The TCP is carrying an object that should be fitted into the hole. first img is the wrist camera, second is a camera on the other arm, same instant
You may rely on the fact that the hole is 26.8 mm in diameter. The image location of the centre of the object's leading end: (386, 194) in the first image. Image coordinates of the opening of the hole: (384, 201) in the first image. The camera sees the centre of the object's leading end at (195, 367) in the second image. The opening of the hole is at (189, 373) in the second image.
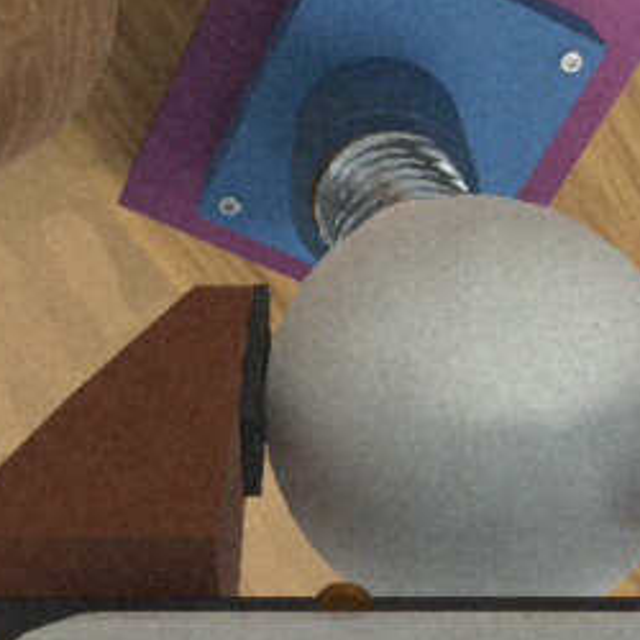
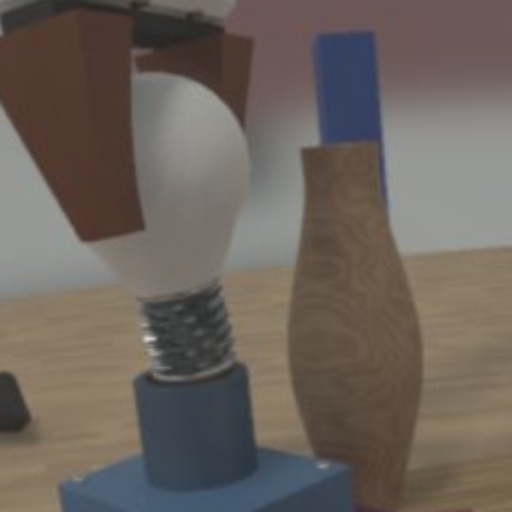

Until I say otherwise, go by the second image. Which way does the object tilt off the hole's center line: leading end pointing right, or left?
Right
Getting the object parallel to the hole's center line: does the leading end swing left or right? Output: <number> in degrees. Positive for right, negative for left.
-6
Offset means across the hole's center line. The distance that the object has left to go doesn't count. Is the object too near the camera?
Yes
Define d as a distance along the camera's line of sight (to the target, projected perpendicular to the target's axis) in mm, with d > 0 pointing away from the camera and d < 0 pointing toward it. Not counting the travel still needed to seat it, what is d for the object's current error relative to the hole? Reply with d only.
-1
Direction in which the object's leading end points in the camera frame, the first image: [-0.15, -0.45, 0.88]
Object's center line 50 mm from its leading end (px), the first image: (458, 367)
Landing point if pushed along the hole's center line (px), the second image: (196, 373)
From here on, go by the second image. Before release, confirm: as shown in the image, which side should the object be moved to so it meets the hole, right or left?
Left
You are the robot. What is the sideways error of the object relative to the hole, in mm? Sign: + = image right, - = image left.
+2 mm
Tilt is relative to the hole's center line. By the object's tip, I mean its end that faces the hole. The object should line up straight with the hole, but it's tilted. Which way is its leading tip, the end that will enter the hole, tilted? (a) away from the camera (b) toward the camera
a
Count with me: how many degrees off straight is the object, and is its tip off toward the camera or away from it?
6 degrees, away from the camera.
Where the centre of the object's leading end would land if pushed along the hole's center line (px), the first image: (386, 190)
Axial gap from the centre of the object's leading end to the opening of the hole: 2 mm
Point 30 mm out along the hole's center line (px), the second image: (177, 270)
